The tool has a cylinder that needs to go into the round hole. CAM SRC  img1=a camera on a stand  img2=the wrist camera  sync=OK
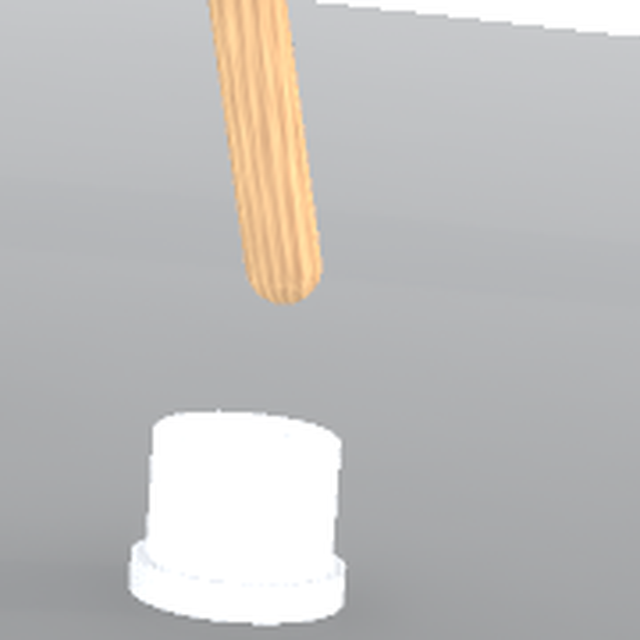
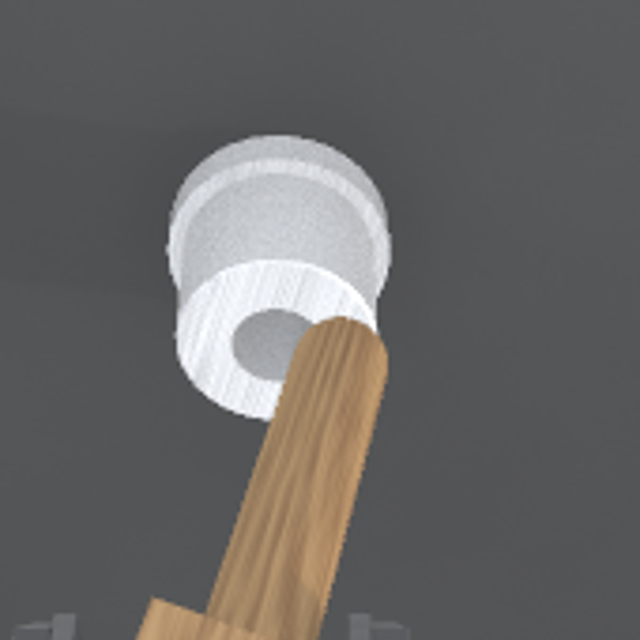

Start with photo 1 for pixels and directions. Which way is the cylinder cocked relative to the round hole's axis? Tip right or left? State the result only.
right
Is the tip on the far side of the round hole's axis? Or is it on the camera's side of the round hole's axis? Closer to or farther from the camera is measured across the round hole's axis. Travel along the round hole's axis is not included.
far side
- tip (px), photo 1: (288, 303)
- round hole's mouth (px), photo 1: (247, 432)
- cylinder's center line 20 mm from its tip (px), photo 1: (268, 159)
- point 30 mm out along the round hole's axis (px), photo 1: (262, 215)
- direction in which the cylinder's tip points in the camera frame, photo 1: [0.09, 0.94, 0.33]
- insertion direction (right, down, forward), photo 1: [-0.11, 0.94, 0.34]
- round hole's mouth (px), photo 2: (276, 346)
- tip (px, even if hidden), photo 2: (348, 339)
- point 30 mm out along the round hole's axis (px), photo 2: (272, 519)
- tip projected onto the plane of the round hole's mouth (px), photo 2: (346, 254)
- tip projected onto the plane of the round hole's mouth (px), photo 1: (280, 410)
